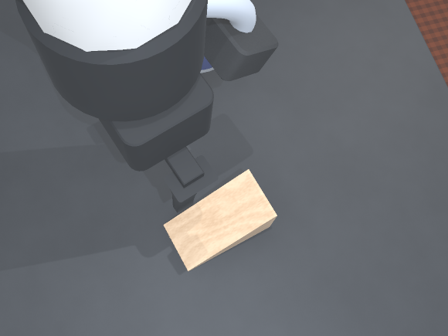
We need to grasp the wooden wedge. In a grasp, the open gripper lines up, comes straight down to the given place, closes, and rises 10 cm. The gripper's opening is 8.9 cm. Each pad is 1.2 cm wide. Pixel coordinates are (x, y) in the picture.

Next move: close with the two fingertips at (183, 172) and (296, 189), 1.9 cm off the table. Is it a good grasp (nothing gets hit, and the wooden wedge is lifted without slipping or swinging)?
No.
